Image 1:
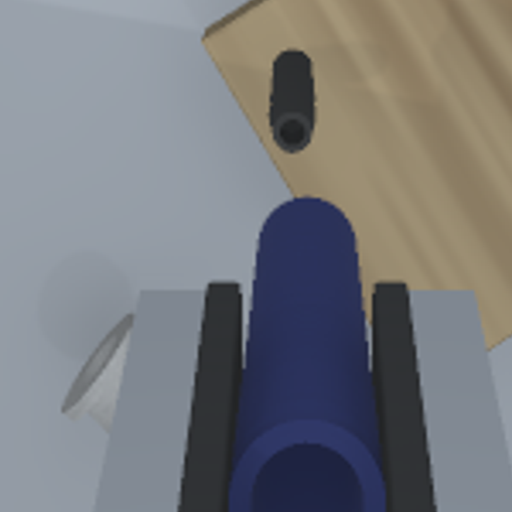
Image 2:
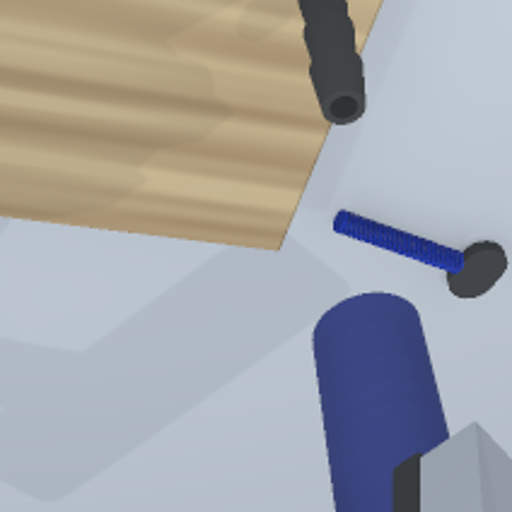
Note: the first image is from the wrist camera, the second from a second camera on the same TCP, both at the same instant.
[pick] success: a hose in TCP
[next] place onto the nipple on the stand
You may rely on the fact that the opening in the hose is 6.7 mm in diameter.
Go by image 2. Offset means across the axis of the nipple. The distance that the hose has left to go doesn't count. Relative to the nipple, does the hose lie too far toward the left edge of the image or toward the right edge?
It lies too far toward the left edge.
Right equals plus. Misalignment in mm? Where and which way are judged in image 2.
-2 mm
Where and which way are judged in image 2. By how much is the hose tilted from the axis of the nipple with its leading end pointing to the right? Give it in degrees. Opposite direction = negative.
-1
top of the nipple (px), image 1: x=292, y=132
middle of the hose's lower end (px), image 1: x=307, y=247
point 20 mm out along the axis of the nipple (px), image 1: x=292, y=196
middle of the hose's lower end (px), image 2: x=366, y=329
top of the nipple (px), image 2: x=343, y=107
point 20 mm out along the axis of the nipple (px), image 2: x=371, y=246
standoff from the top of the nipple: 29 mm
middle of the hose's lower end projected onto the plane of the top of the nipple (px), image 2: x=327, y=108
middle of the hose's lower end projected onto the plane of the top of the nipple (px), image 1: x=303, y=142
